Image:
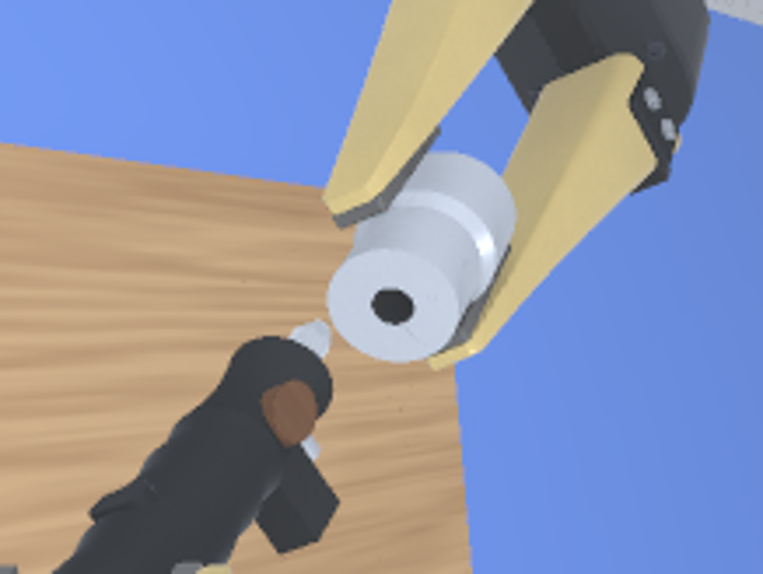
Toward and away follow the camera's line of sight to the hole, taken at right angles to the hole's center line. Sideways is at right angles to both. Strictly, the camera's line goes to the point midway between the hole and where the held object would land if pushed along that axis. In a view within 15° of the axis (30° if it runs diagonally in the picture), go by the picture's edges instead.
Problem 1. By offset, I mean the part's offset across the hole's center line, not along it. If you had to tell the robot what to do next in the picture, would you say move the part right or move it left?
I'd say move it right.
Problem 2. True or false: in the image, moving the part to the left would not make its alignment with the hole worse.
False
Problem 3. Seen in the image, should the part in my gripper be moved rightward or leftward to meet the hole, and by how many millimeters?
Rightward, 6.3 mm
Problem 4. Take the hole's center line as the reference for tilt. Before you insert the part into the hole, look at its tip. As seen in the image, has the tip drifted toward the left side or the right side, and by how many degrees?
The right side, 2 degrees
